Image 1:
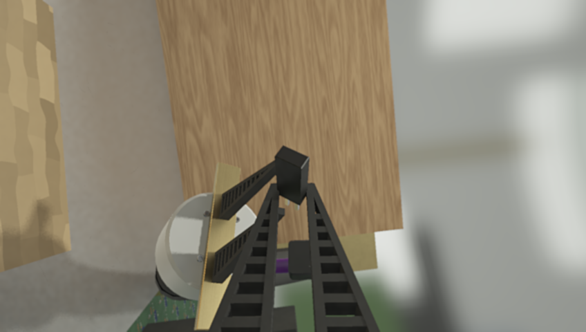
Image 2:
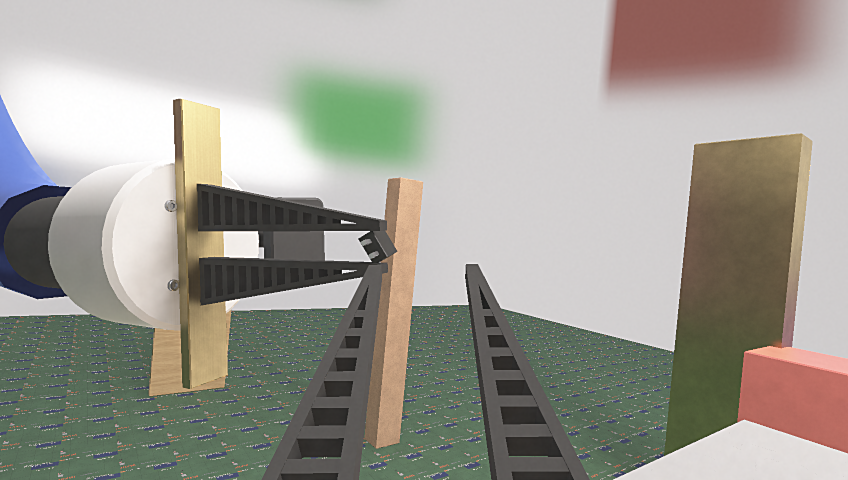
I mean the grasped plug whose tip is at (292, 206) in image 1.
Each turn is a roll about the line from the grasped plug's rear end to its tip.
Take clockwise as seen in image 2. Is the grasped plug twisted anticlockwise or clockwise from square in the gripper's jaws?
Anticlockwise
